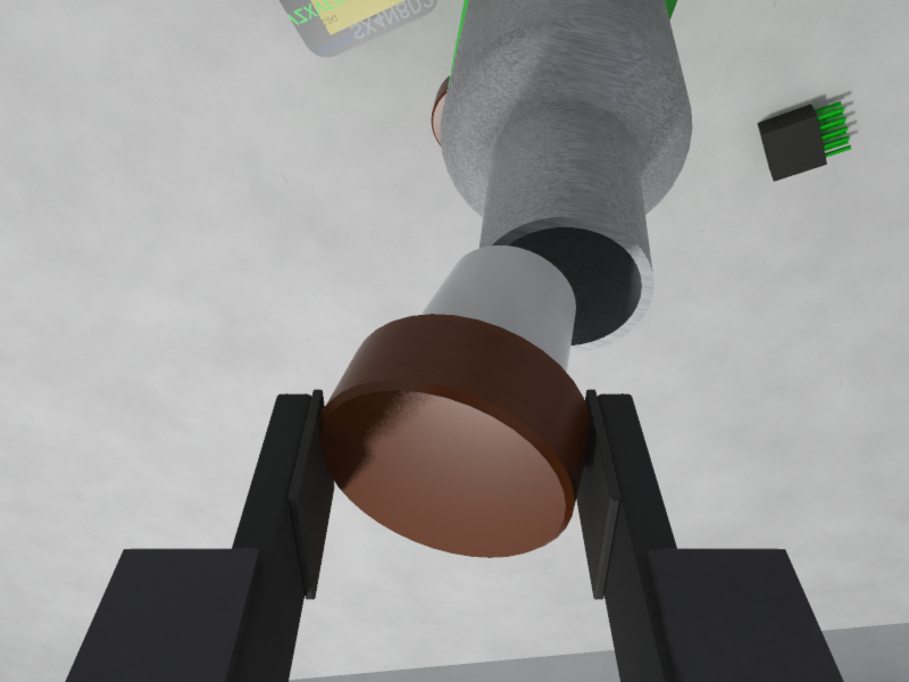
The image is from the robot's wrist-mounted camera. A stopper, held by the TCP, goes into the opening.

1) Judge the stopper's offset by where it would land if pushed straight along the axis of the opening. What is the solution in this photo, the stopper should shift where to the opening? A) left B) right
B

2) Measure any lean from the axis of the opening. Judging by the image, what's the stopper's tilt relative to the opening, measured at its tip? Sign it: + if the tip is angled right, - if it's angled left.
11.4°

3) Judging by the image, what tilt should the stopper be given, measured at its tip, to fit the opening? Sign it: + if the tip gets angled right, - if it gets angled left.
-11.4°

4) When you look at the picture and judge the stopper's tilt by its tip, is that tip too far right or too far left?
The tip is too far right.
